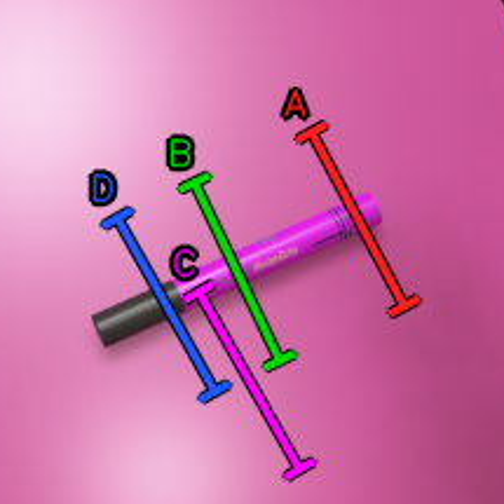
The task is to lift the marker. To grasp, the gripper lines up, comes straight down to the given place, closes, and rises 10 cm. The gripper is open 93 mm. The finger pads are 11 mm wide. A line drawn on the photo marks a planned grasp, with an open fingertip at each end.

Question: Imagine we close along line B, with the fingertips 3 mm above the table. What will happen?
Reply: It's held firmly, and lifts cleanly.
